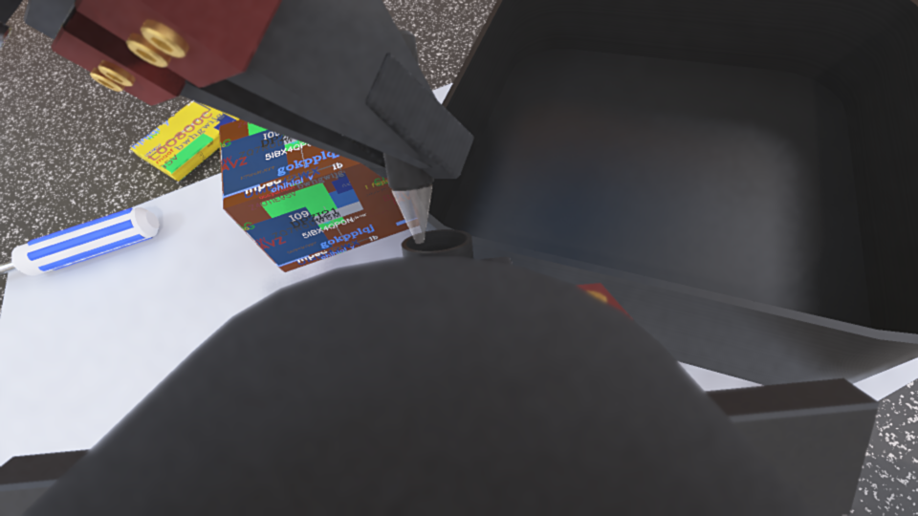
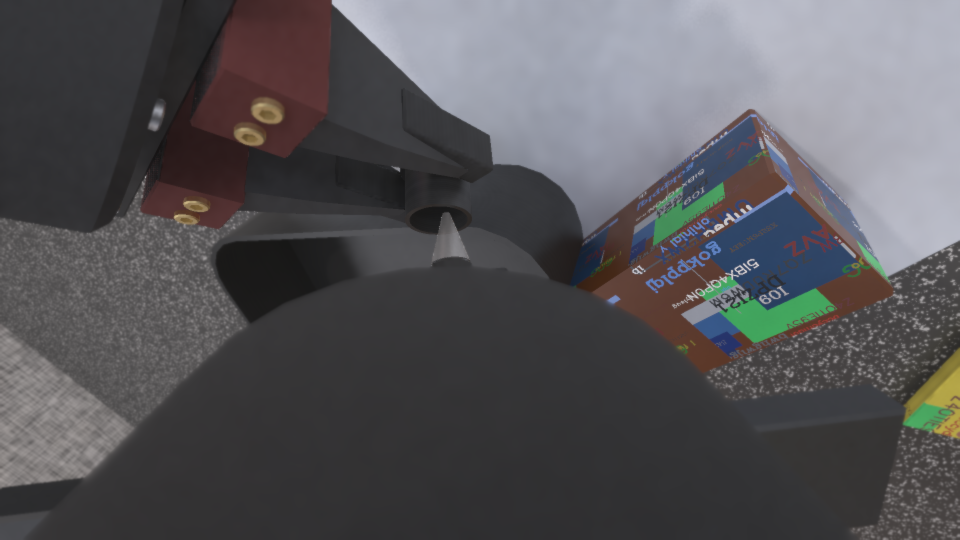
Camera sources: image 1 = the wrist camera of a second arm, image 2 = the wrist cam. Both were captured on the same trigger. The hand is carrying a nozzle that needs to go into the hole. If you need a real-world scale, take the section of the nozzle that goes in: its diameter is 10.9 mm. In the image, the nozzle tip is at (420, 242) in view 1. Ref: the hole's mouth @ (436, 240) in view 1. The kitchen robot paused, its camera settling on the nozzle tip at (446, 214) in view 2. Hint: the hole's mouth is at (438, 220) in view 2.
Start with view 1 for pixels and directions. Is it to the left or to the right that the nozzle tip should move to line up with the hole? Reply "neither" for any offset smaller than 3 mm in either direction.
Right

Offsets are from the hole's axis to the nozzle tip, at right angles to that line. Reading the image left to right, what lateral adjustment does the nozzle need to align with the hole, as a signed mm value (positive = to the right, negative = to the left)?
+5 mm

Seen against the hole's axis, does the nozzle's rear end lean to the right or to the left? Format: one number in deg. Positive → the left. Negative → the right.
1
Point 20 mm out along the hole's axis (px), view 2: (440, 285)
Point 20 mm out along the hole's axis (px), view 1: (428, 167)
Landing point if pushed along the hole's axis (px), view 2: (446, 213)
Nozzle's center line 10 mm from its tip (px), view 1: (414, 206)
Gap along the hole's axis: 0.0 cm

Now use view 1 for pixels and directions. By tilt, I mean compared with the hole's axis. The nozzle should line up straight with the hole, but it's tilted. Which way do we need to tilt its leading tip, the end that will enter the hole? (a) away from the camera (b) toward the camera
a

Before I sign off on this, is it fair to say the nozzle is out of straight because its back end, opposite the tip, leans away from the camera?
Yes
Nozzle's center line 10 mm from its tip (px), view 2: (449, 246)
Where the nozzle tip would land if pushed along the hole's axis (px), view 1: (420, 243)
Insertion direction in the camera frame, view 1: [0.09, 0.93, 0.35]
